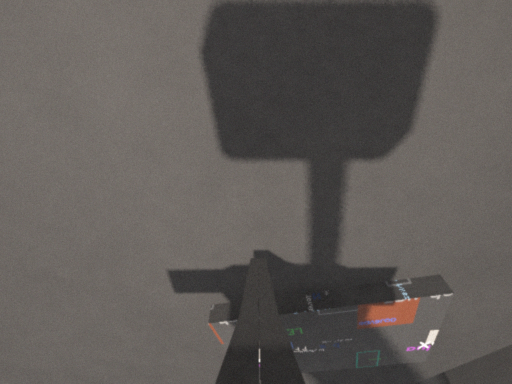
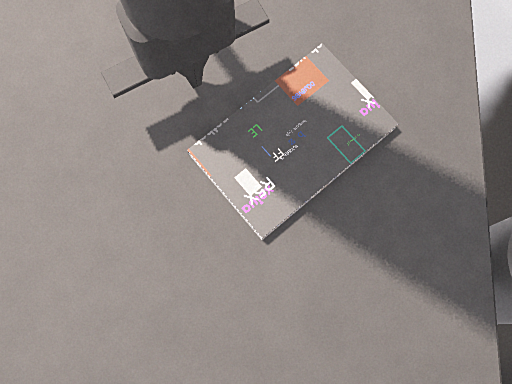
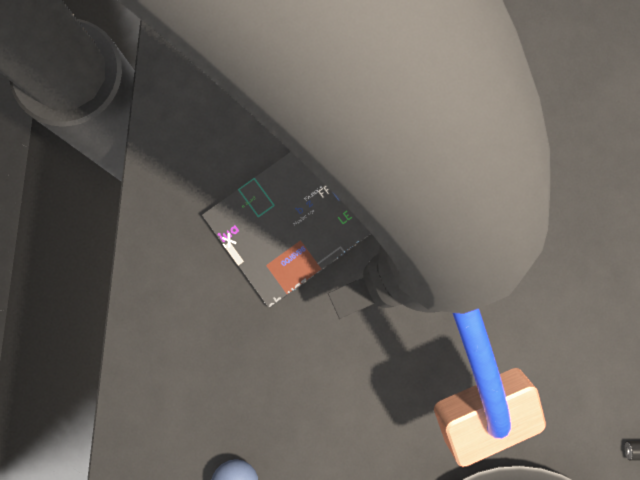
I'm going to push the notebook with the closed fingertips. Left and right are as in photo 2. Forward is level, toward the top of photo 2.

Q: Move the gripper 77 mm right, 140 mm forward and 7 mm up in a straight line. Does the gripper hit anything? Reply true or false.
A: false
